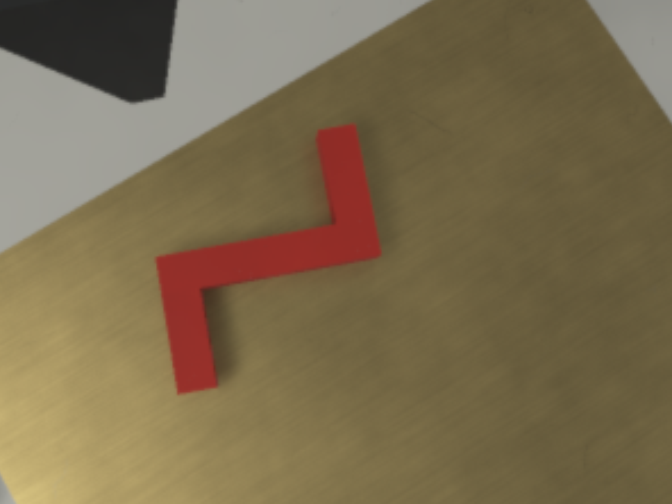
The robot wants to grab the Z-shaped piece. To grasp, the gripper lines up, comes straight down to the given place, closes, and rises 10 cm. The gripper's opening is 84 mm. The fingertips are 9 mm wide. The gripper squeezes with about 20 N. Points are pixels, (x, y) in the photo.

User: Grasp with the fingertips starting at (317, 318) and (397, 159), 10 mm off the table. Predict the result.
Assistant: It slips out as the fingers close.
